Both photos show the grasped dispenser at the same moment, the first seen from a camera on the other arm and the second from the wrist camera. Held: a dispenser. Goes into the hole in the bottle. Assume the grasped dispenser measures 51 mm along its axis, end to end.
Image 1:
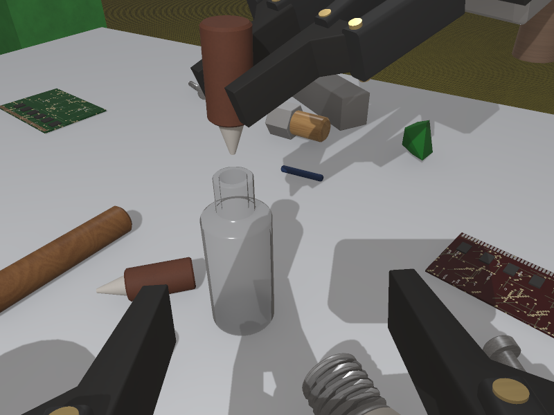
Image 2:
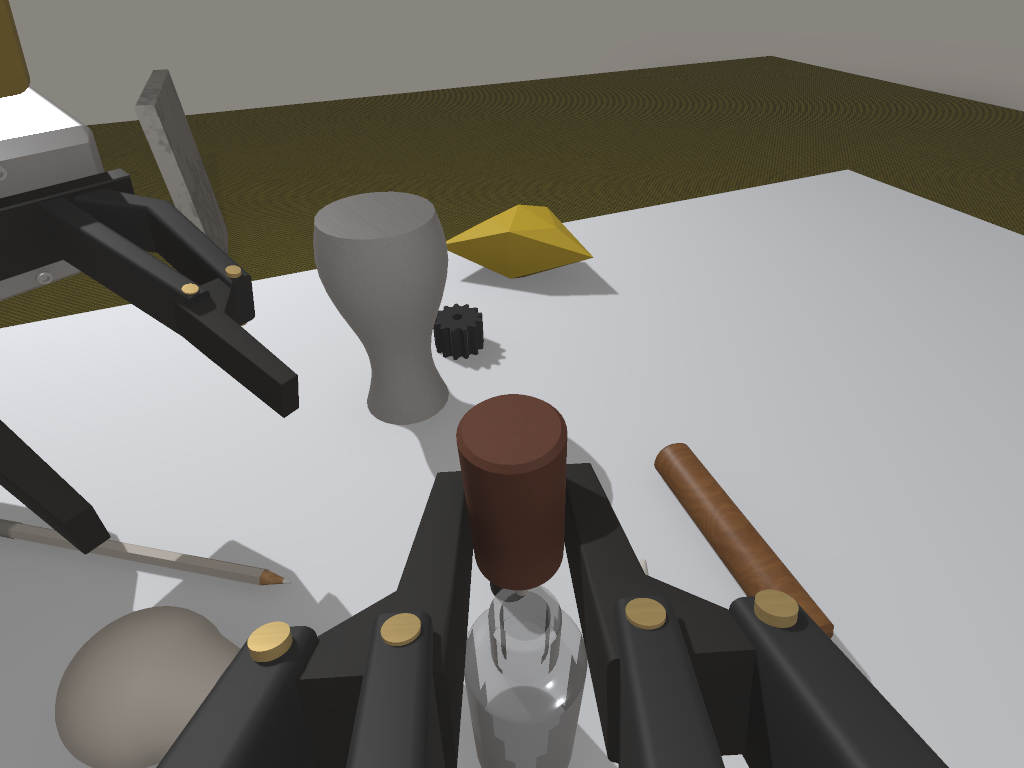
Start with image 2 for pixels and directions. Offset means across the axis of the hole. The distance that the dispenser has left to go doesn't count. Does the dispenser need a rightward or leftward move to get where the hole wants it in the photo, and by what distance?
Rightward, 0.8 mm

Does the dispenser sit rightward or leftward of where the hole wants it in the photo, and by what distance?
Leftward, 0.8 mm

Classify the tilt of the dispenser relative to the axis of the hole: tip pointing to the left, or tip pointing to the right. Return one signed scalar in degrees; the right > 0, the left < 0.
2

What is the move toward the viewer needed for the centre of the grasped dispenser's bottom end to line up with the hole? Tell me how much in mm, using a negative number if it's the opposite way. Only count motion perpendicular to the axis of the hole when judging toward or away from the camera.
-0.3
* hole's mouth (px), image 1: [233, 176]
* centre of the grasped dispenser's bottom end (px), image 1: [232, 153]
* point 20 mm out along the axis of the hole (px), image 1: [229, 133]
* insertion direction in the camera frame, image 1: [0.01, 0.81, 0.58]
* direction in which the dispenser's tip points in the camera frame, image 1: [-0.01, 0.80, 0.60]
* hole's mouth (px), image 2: [525, 615]
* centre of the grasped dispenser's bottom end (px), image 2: [521, 591]
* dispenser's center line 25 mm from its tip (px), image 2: [517, 524]
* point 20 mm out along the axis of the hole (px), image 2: [525, 568]
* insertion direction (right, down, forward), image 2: [0.01, 0.77, 0.64]
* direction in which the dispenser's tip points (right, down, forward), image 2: [0.04, 0.76, 0.65]
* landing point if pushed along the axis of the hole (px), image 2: [521, 616]
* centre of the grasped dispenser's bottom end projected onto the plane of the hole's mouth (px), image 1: [234, 177]

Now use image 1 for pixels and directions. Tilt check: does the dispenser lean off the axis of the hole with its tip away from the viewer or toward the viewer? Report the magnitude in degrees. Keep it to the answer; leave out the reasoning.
1° away
